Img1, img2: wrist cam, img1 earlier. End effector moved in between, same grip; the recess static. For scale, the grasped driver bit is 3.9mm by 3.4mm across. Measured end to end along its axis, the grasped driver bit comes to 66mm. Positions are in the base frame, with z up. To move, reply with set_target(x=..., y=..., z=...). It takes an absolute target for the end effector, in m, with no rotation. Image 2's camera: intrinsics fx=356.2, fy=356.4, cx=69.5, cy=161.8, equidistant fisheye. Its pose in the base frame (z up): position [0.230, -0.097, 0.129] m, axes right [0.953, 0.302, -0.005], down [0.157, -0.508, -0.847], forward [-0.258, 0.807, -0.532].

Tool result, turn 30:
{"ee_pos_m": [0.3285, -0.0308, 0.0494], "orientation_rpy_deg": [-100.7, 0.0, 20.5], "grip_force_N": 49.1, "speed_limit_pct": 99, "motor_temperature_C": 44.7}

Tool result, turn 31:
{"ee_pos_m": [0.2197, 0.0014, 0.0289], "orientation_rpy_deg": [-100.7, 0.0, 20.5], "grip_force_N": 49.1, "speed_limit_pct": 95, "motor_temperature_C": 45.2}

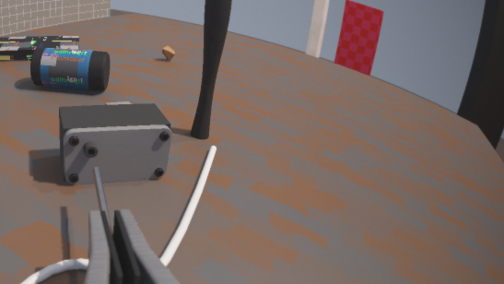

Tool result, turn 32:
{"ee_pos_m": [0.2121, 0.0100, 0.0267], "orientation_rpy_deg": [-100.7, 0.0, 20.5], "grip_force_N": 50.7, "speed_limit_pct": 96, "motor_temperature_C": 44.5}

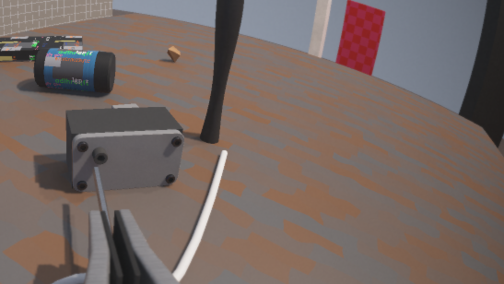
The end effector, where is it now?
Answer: [0.2121, 0.0100, 0.0267]
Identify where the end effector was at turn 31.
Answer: [0.2197, 0.0014, 0.0289]
